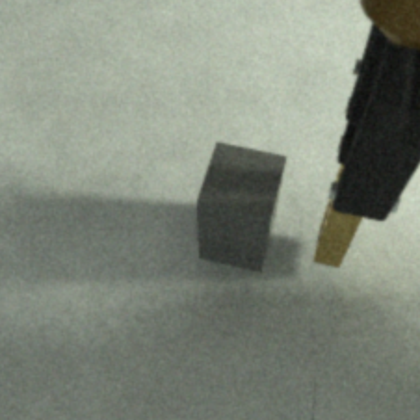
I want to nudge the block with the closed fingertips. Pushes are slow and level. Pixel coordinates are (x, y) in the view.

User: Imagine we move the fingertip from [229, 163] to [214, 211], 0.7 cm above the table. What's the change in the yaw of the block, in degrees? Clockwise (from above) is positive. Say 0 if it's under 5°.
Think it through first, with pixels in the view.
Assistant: In the view, it goes mostly down.
The center of mass is at [240, 210]. Projected to the push's height, it's at [238, 228].
The push's line passes left of the center of mass.
Pushing down, left of the center of mass, turns it counterclockwise.
Answer: -36
